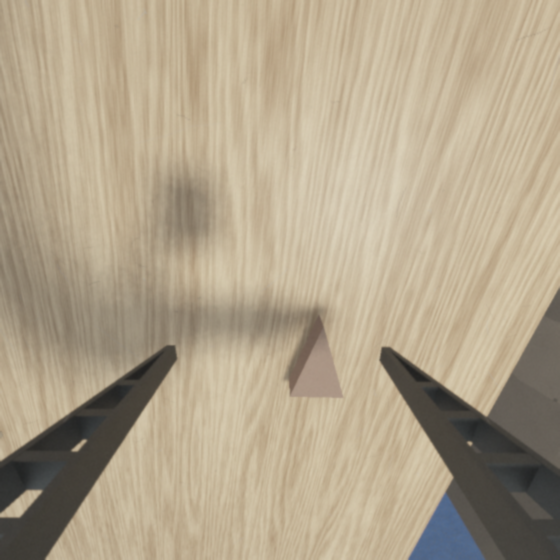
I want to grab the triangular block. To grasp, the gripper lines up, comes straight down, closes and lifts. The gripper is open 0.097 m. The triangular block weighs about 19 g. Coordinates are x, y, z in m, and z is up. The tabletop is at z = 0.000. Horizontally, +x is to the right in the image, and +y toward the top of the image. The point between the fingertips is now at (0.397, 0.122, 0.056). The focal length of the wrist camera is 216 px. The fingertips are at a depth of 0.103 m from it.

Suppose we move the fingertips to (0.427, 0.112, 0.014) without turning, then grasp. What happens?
It's held firmly, and lifts cleanly.

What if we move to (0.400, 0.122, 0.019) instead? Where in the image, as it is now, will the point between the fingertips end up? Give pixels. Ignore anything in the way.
(283, 317)

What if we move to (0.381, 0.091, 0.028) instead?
(255, 365)

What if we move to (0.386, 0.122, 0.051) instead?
(258, 345)

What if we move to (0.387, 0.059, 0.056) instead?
(261, 447)
